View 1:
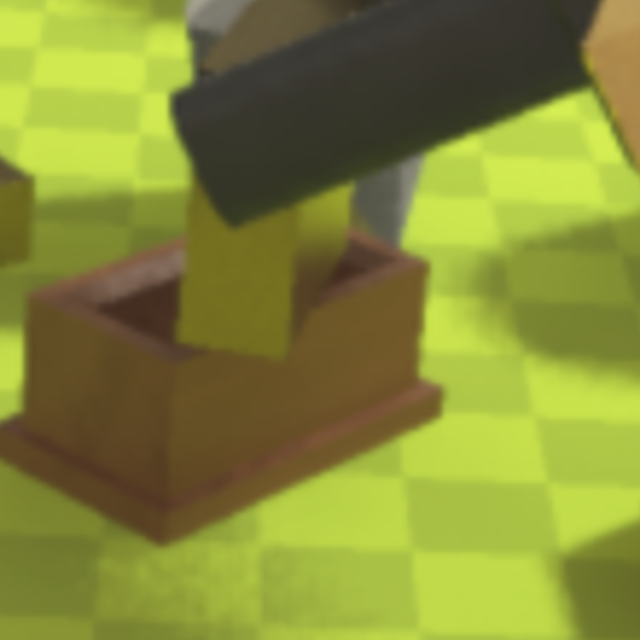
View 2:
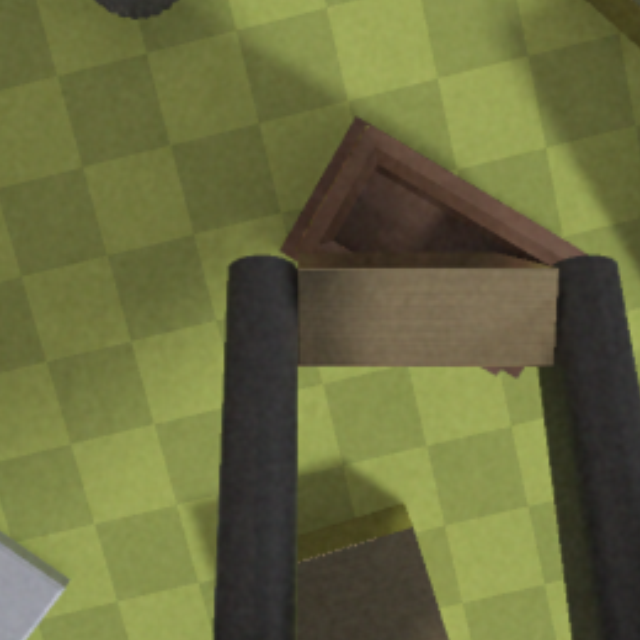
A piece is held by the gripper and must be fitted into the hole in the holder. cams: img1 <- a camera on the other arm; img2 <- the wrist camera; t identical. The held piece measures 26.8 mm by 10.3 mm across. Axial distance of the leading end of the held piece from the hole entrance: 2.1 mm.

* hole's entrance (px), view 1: [234, 276]
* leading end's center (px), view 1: [265, 293]
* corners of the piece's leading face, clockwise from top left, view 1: [246, 232], [345, 248], [285, 360], [177, 342]
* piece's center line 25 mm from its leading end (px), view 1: [285, 51]
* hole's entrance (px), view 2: [444, 254]
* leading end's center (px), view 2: [395, 289]
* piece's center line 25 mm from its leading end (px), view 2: [423, 314]
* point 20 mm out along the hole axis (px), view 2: [477, 264]
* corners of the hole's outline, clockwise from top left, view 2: [378, 163], [555, 267], [508, 343], [333, 241]
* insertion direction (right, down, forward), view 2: [0.00, -0.14, 0.99]
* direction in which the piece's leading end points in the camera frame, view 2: [0.00, -0.15, 0.99]
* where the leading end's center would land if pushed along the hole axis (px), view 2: [393, 287]
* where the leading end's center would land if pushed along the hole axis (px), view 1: [263, 312]
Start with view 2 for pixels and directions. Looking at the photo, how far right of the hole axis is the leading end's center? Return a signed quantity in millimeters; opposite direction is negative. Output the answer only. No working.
-7.1
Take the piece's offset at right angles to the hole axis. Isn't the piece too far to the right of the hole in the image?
No
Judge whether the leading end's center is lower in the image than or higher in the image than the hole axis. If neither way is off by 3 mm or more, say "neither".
lower
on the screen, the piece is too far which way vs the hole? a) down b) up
a
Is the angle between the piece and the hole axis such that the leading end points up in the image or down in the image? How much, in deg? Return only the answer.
0°
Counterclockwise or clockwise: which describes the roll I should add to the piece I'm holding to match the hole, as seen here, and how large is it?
Clockwise, 30°.
